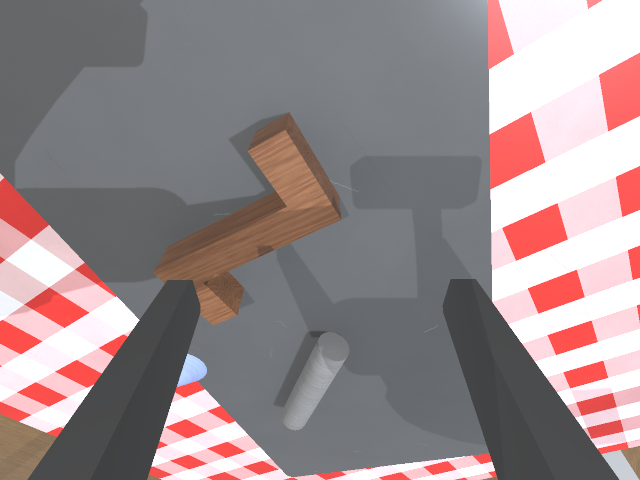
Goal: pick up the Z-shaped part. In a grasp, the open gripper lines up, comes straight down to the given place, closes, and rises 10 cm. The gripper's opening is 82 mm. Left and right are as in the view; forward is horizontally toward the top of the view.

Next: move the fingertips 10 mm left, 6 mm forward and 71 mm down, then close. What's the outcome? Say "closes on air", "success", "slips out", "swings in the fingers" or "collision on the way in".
success

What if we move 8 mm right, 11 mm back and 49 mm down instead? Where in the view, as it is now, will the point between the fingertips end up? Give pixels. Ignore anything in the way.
(337, 233)

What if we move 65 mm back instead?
(321, 396)
